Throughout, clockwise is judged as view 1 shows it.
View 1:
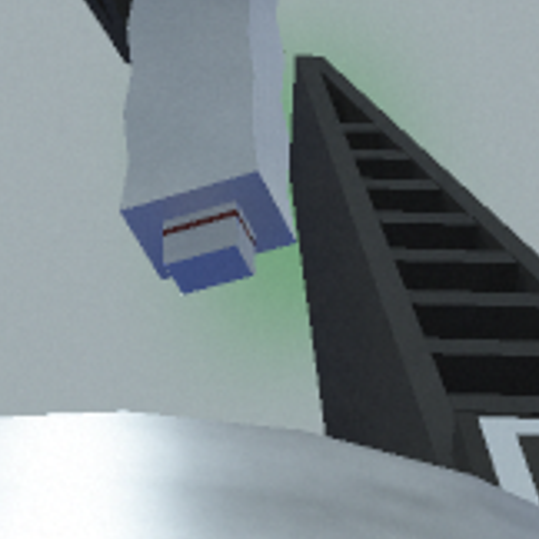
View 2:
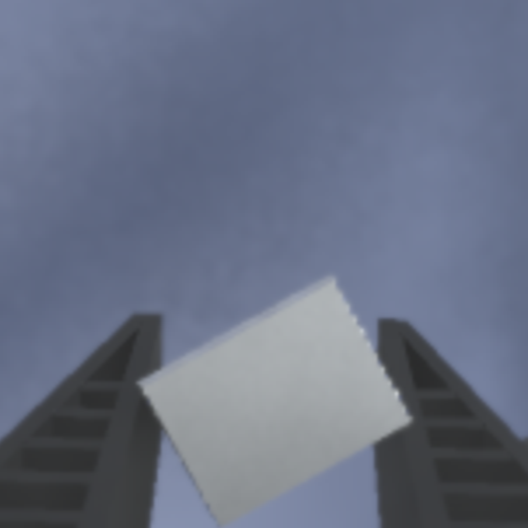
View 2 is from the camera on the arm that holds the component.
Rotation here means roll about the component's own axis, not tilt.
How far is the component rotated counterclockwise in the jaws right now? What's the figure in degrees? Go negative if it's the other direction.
-31
